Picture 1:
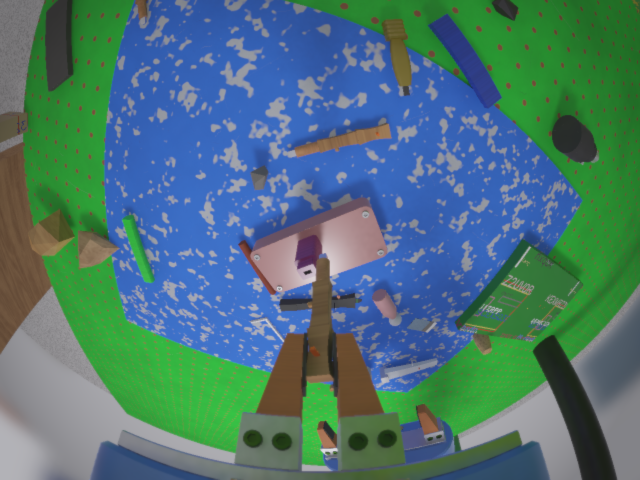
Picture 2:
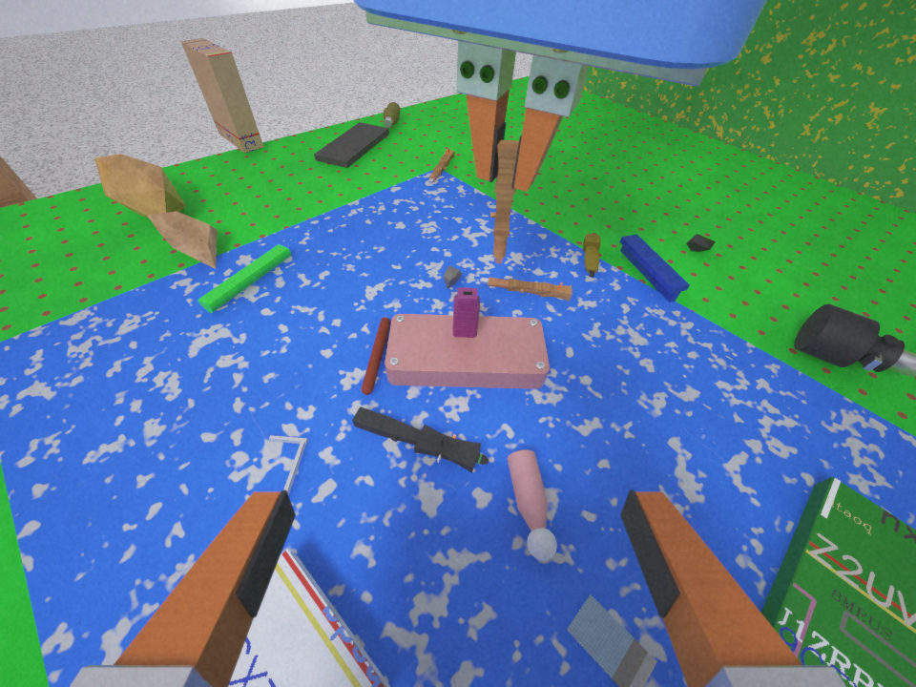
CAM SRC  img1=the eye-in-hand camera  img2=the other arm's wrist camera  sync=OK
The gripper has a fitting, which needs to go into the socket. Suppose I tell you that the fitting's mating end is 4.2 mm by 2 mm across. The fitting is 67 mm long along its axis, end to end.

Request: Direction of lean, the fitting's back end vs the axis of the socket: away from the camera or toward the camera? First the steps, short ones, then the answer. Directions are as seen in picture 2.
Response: If it were straight, the fitting would be seen about 52° from end-on
It's seen about 47° from end-on
Its back end leans 52 - 47 = 5° toward the camera, so its tip points away from the camera
So: toward
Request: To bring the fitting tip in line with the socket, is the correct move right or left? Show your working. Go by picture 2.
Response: Tip at (498, 262), socket at (467, 293)
Gap along the axis ≈ 10.3 mm
Pushed straight in, it lands at (496, 276)
Its miss has a component of 26.8 px right
Scale that way ≈ 1.74 px/mm
Offset = 26.8 / 1.74 = 15.4 mm
So: left
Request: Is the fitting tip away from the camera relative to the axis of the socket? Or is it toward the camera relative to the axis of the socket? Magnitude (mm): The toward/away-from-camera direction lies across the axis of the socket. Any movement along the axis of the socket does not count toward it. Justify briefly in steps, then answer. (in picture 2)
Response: Picture 2: tip at (498, 262), socket at (467, 293)
Picture 1: tip at (323, 254), socket at (307, 272)
Let g be the gap along the axis, d the offset away from picture 2's camera, and s the offset to the right in picture 2
s ≈ 15.4 mm
In picture 2 it looks 18.4 mm out along the axis: 0.73 g + 0.68 d - 0.03 s = 18.4
In picture 1 it looks -10.0 mm out along the axis: 0.64 g - 0.71 d - 0.31 s = -10.0
Solving: g = 10.3 mm, d = 16.7 mm
So: away, 16.7 mm
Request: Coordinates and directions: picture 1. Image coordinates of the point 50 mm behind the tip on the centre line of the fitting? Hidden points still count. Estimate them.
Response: (320, 338)
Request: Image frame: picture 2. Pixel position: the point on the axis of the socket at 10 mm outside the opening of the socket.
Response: (468, 279)
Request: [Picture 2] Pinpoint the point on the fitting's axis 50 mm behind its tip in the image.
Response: (505, 181)
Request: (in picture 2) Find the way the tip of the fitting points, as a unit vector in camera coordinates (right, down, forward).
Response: [0.02, 0.57, 0.82]
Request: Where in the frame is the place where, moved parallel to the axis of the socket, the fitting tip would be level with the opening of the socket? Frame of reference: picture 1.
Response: (323, 243)
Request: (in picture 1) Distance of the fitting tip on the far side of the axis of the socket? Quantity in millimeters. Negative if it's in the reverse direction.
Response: -21.1
